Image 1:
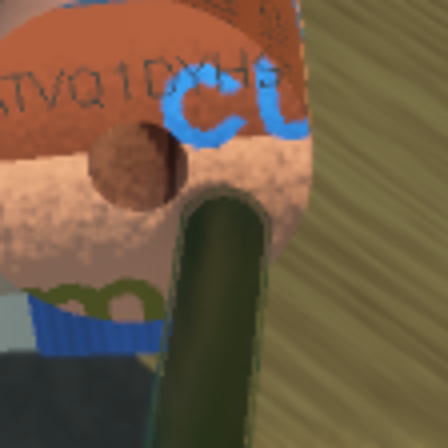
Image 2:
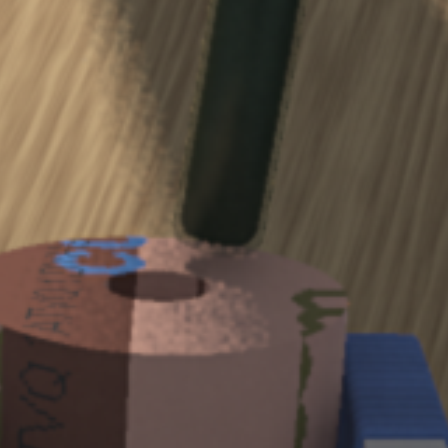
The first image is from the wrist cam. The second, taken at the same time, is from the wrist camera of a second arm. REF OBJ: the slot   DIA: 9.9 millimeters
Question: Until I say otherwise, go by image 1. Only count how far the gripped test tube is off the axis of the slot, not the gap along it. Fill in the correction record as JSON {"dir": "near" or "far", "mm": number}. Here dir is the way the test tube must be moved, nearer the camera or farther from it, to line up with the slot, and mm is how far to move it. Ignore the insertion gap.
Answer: {"dir": "near", "mm": 4}

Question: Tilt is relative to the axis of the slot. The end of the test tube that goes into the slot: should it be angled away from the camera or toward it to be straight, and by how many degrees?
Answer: Away from the camera, 7.3°

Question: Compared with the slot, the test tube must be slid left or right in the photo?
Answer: Left

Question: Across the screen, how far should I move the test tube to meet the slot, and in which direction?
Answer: 9 mm to the left

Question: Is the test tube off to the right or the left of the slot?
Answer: It's off to the right.

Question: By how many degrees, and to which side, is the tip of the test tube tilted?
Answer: 4.0° to the right

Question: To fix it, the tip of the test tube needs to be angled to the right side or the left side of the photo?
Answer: It needs to be angled to the left side.

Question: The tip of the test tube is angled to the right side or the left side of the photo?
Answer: It is angled to the right side.
